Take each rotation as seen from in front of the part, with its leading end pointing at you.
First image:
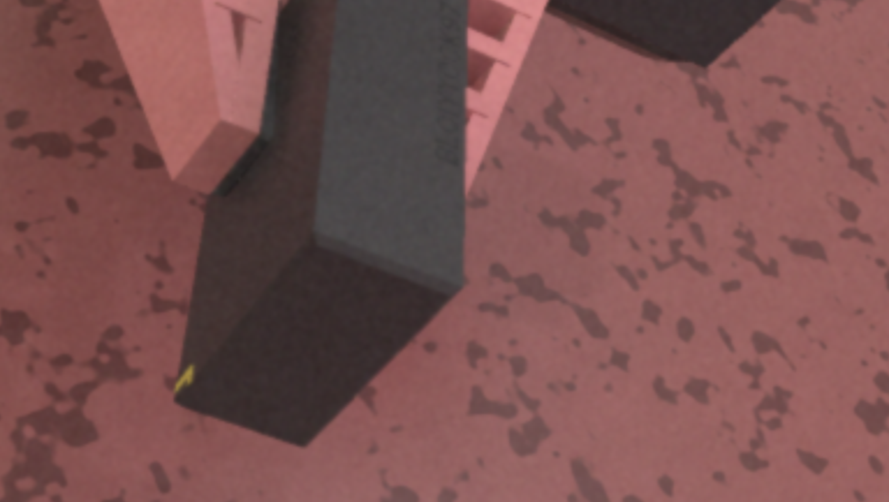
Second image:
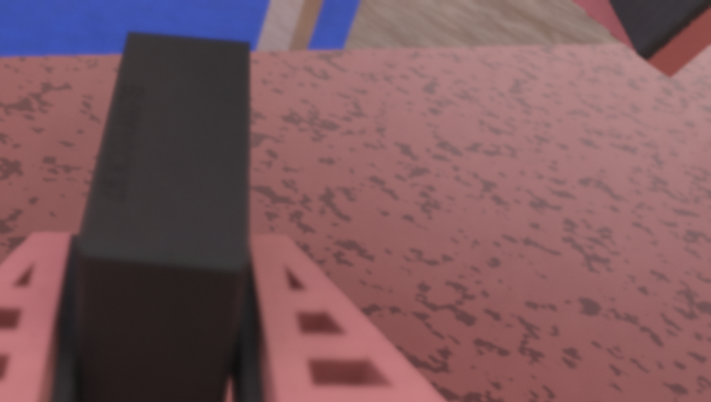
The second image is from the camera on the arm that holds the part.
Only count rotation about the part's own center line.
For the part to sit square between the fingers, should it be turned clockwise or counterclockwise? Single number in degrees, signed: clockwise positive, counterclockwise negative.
3
